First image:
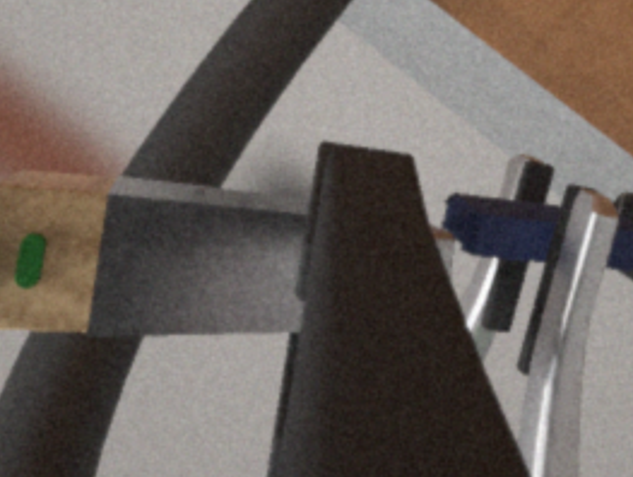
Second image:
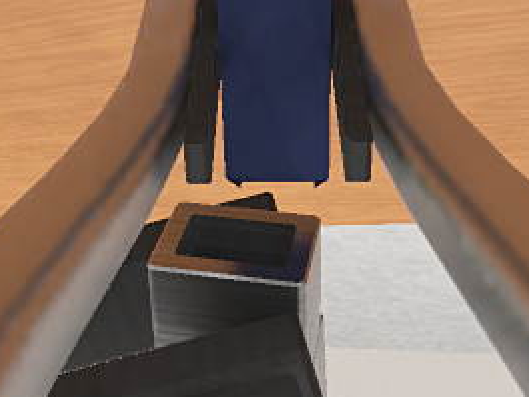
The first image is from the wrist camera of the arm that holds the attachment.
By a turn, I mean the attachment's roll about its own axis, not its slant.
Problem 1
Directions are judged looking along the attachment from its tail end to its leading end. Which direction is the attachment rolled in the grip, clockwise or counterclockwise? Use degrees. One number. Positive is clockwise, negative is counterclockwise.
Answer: -16.9
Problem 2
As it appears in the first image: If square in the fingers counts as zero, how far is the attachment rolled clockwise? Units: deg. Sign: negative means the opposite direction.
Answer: -16.9
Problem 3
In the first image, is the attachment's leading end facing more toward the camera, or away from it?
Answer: away
